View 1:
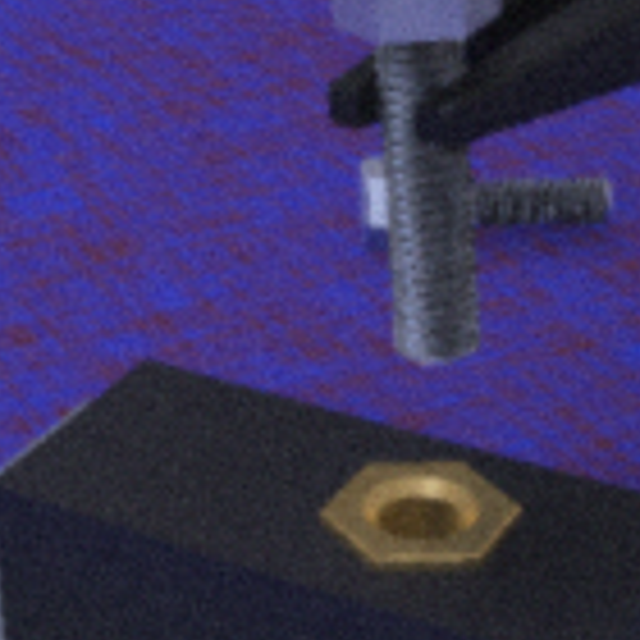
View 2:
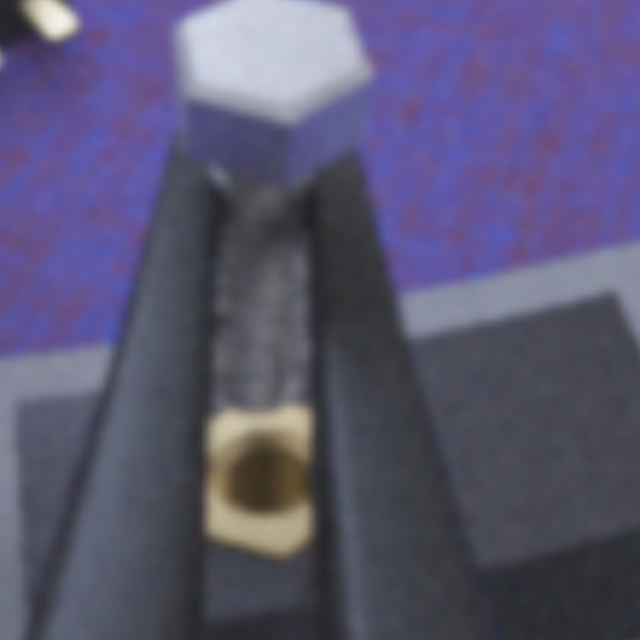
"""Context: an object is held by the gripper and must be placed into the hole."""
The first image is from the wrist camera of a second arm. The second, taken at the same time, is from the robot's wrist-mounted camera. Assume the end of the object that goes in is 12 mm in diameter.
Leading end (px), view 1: (438, 345)
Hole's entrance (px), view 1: (420, 507)
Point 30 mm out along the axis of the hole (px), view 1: (425, 322)
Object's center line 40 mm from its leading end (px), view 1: (420, 69)
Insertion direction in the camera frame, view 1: [0.01, 0.92, 0.39]
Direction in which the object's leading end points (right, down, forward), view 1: [0.08, 0.94, 0.34]
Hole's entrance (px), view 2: (267, 471)
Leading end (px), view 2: (254, 383)
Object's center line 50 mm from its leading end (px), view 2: (268, 94)
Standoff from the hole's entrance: 25.4 mm
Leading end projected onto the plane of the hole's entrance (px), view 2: (264, 486)
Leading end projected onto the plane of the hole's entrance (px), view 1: (433, 500)

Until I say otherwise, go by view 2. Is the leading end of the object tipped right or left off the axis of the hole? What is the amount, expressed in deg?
Left, 5.3°

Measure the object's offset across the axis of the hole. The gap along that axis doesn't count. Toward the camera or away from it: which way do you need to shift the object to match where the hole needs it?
Away

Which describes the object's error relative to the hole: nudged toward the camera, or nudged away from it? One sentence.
It's nudged toward the camera.
